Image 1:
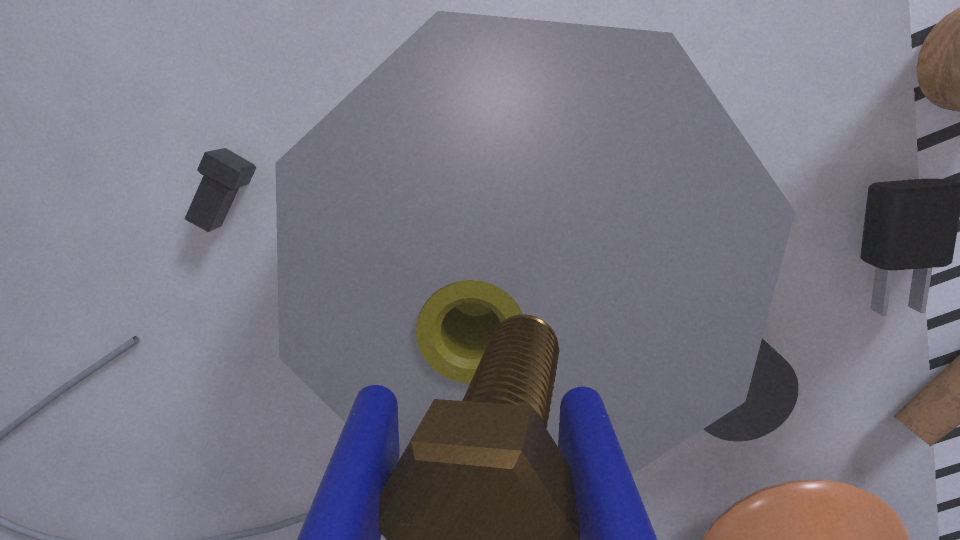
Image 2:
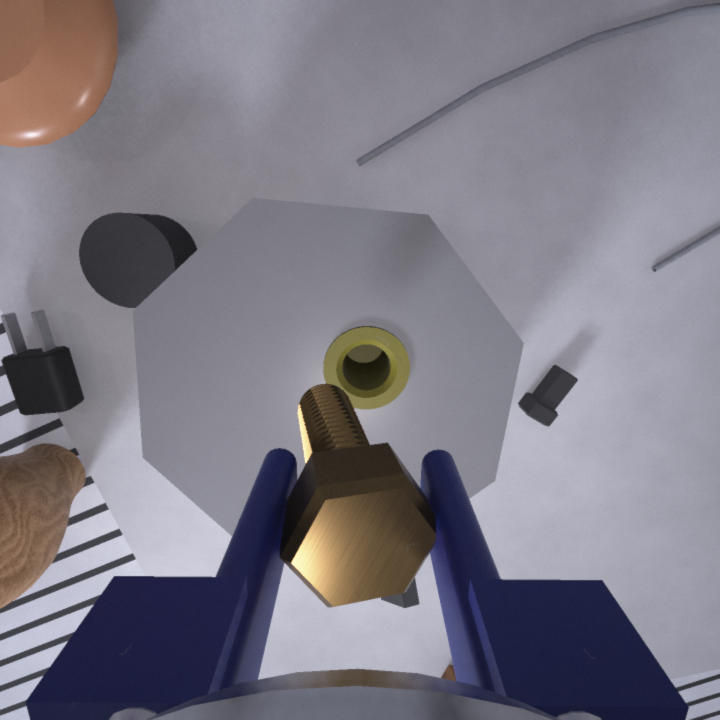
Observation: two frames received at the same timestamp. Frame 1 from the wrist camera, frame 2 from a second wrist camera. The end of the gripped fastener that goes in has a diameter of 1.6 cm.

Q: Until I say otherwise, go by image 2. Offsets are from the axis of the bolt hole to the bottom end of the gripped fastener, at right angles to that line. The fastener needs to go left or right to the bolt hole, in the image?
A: Right
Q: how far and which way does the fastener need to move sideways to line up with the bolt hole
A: 13.2 mm right
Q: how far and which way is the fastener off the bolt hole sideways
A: 13.2 mm left
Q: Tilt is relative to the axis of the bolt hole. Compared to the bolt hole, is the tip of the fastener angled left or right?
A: Left.
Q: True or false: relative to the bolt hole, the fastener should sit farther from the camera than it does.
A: False
